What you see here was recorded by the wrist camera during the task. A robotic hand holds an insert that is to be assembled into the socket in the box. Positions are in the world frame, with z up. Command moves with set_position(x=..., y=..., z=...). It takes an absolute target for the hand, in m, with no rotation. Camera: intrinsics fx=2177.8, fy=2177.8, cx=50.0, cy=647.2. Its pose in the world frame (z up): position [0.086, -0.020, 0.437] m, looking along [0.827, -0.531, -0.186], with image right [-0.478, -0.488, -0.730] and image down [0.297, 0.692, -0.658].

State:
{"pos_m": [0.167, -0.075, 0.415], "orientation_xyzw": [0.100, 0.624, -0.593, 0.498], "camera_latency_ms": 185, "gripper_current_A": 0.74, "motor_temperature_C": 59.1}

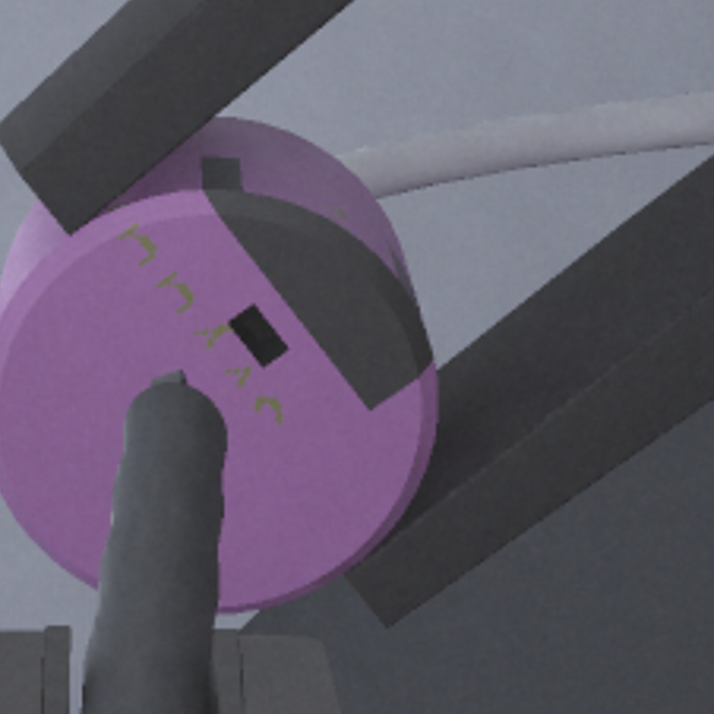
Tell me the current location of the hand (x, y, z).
[0.167, -0.075, 0.415]
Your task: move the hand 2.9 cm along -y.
set_position(x=0.167, y=-0.104, z=0.415)
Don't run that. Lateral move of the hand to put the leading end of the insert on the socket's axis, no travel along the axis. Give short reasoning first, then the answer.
Now at [0.167, -0.075, 0.415]
Move by [0.002, 0.000, -0.010]
x: 0.167 + 0.002 = 0.169
y: -0.075 + 0.000 = -0.075
z: 0.415 - 0.010 = 0.405
So: set_position(x=0.169, y=-0.075, z=0.405)
